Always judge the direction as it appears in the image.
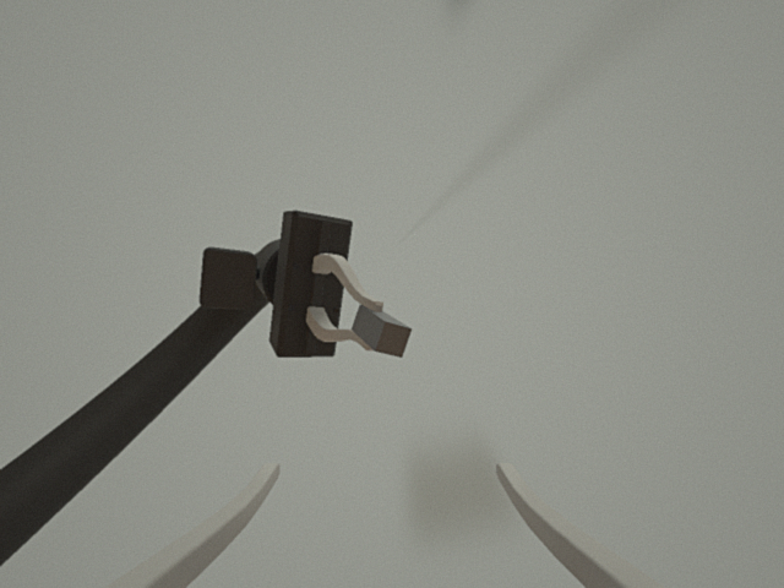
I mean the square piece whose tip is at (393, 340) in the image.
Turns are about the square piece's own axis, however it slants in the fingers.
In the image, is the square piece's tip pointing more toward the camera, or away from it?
toward

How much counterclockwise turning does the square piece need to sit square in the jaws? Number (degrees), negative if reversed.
11
